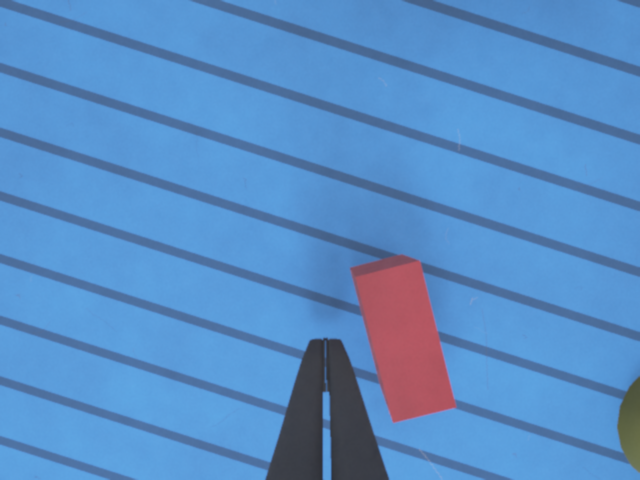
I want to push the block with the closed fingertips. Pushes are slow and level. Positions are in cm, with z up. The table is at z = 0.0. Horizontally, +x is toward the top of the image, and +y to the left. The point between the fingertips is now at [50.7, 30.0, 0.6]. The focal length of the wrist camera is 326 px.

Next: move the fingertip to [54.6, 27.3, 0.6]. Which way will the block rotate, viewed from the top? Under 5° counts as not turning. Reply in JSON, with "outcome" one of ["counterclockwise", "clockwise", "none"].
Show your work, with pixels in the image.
The push goes from [325, 342] to [386, 257].
In the image, it goes mostly up.
The center of mass is at [397, 330]. Projected to the push's height, it's at [394, 325].
The push's line passes left of the center of mass.
Pushing up, left of the center of mass, turns it clockwise.
Answer: {"outcome": "clockwise"}

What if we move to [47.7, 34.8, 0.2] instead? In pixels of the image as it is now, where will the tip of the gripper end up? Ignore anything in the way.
[222, 403]
